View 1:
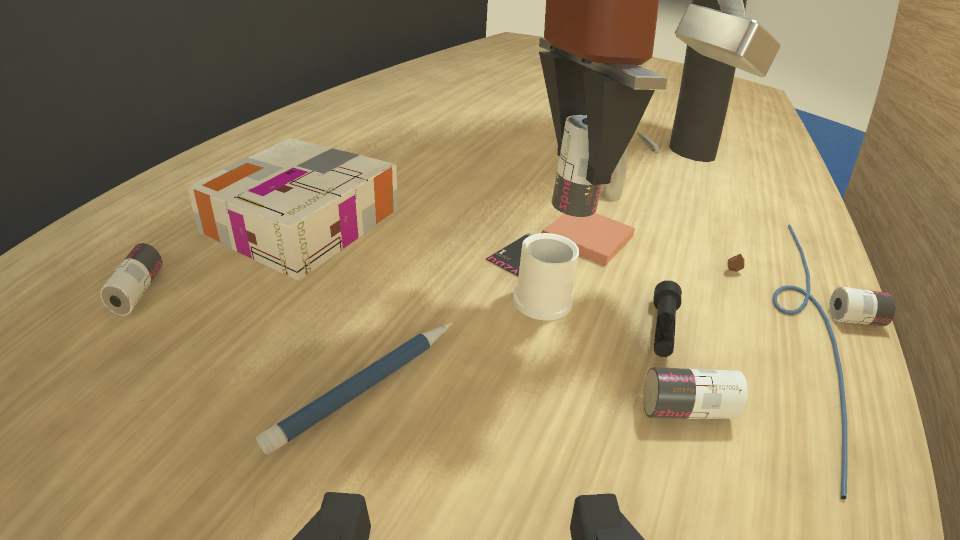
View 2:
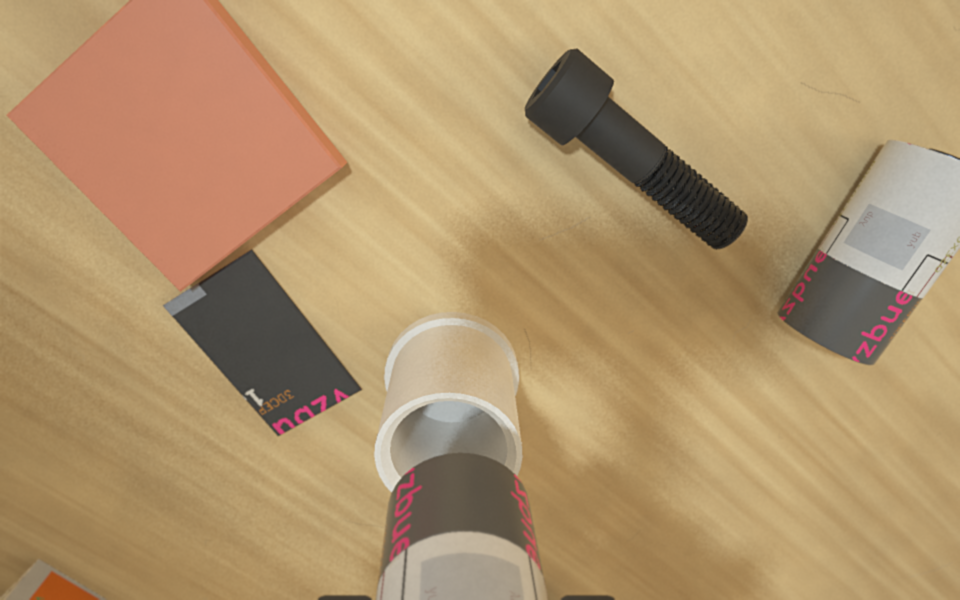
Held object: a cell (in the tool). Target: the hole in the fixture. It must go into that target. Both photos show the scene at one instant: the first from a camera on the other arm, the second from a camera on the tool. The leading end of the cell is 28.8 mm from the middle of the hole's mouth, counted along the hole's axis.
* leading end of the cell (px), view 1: (573, 205)
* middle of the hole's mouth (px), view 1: (550, 248)
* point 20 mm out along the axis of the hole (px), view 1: (555, 218)
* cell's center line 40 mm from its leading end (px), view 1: (587, 140)
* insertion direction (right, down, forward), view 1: [-0.05, 0.82, 0.57]
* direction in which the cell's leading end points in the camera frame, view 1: [-0.09, 0.80, 0.59]
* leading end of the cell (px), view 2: (458, 511)
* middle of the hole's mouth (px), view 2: (448, 456)
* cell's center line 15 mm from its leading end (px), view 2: (460, 574)
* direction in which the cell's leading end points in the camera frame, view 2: [-0.05, -0.36, 0.93]
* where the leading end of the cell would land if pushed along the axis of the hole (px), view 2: (460, 422)
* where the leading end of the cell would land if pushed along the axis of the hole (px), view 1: (566, 248)
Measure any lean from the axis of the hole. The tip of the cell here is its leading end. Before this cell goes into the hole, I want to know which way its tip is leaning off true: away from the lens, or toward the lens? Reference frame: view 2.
Away from the lens
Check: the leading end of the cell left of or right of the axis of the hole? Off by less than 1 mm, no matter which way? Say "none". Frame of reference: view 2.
right
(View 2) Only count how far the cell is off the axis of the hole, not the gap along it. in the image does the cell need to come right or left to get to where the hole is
left
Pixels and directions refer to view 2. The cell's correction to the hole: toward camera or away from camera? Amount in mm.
Away from camera, 9.5 mm.
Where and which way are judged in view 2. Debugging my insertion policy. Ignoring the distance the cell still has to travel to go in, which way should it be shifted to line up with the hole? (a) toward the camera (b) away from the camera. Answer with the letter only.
b
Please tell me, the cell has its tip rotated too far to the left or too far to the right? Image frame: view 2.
Too far to the left.
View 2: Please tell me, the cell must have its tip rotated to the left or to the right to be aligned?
To the right.
